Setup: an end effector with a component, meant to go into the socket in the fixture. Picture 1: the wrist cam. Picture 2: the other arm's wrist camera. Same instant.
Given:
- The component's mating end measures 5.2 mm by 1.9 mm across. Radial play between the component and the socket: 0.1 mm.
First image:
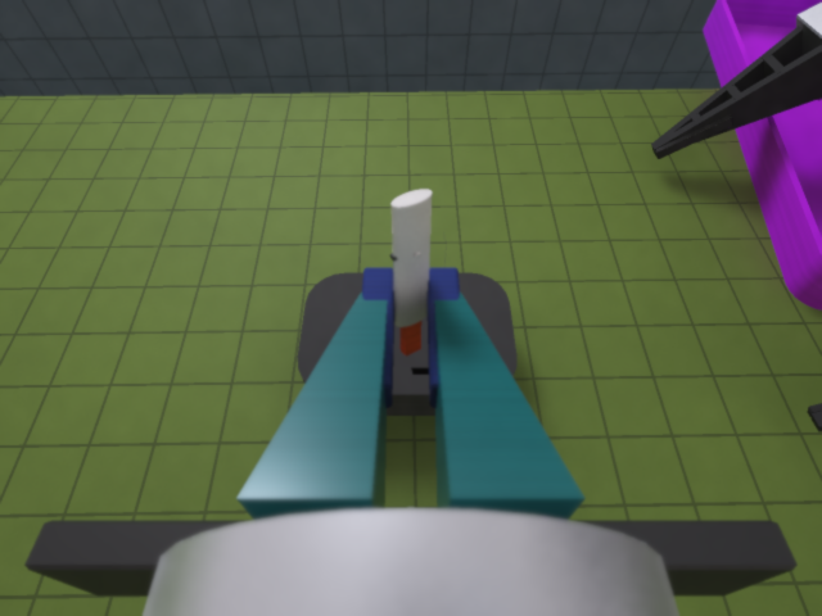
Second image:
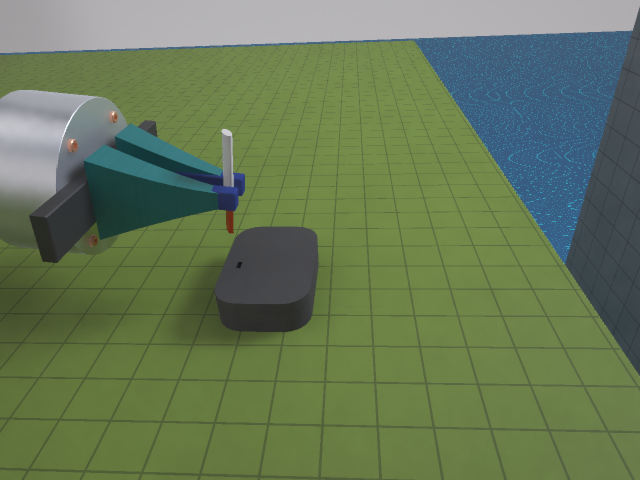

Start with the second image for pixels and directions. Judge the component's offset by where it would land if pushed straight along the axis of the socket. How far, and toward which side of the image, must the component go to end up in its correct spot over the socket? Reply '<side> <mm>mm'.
right 1.6mm
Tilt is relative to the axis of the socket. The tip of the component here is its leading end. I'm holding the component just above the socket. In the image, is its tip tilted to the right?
No
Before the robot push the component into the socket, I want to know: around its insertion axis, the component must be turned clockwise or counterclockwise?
Clockwise
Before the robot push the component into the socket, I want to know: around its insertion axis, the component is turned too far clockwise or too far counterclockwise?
Too far counterclockwise
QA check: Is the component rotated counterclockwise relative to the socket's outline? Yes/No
Yes
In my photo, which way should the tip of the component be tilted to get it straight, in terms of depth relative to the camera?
Toward the camera
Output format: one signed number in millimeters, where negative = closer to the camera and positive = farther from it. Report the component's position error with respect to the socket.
3.2
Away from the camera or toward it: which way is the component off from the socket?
away
